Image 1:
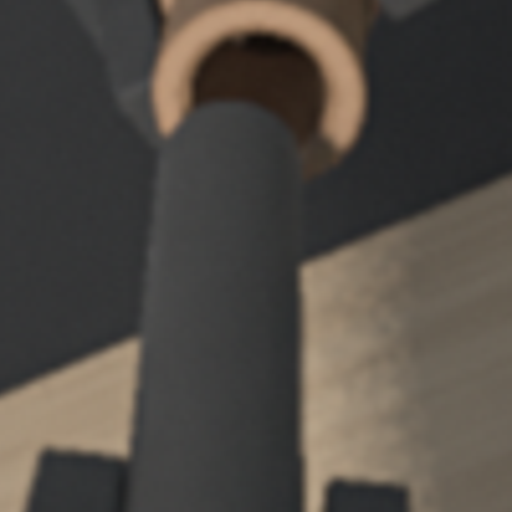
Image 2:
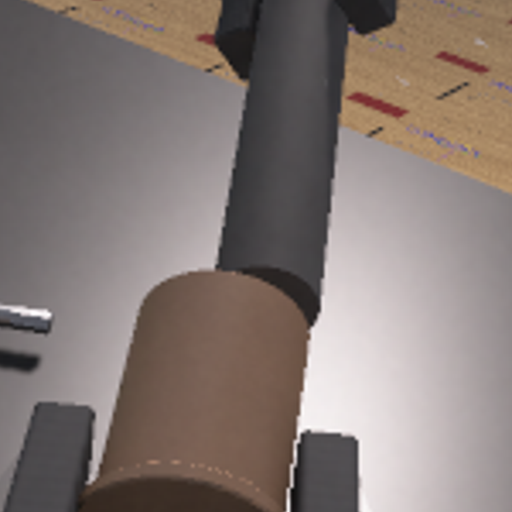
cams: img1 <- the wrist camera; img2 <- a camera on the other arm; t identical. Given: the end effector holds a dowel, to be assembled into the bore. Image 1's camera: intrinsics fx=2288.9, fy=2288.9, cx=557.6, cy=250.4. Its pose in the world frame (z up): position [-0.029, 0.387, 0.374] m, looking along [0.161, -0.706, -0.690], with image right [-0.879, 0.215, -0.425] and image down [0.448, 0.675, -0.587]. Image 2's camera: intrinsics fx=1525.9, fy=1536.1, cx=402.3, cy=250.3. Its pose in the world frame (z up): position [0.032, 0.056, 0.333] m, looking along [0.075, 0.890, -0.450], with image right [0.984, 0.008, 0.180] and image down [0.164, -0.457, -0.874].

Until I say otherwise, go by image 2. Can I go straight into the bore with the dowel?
Not yet. Shift the dowel 4 mm left and 2 mm closer to the camera. Then push it straight in.
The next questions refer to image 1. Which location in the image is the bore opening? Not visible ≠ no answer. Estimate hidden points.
(258, 98)
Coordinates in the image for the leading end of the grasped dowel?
(230, 165)
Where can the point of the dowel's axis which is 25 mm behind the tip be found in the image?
(224, 291)
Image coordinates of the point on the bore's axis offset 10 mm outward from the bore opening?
(254, 141)
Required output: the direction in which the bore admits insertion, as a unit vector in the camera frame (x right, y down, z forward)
[-0.07, -0.46, 0.88]
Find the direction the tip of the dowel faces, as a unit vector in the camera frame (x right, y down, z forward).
[-0.11, -0.47, 0.88]
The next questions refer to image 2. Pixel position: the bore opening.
(224, 328)
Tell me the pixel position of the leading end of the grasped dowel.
(265, 306)
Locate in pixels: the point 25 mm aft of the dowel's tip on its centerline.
(283, 171)
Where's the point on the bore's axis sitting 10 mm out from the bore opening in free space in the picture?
(236, 268)
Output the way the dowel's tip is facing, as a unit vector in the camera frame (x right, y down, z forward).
[-0.04, 0.69, -0.72]
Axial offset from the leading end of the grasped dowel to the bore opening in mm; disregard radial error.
7 mm
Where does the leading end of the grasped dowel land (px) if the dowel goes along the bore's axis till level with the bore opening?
(257, 346)
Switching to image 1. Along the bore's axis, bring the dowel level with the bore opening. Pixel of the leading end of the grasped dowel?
(234, 136)
